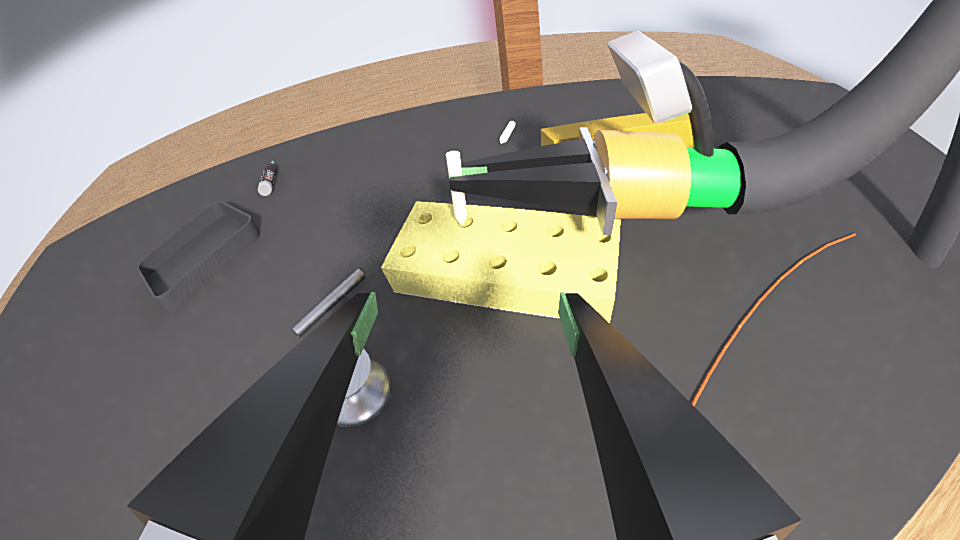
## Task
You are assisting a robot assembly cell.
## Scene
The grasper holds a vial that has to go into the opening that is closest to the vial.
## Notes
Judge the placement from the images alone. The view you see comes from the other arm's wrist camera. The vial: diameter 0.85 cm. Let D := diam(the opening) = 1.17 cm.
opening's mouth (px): (465, 221)
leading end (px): (461, 223)
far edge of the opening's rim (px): (463, 216)
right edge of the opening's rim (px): (473, 219)
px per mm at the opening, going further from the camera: 1.0
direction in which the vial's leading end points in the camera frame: [0.07, 0.70, 0.71]
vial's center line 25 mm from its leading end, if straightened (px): (454, 197)
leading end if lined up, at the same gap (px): (464, 220)
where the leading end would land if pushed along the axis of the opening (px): (462, 225)
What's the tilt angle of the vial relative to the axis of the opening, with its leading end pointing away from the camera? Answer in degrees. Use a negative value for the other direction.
-5
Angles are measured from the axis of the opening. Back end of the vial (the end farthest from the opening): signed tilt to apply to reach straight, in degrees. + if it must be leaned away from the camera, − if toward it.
-5°
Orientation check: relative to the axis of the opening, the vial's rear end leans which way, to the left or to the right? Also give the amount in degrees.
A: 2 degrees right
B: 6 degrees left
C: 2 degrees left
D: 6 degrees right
D
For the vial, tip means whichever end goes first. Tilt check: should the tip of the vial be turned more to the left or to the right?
right
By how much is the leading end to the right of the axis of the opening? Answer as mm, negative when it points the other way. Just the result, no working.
-3
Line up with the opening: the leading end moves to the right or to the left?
right
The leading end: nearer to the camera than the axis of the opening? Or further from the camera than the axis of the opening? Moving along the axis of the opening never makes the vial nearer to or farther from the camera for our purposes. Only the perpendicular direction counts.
nearer
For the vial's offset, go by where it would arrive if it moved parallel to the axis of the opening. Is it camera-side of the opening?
Yes.
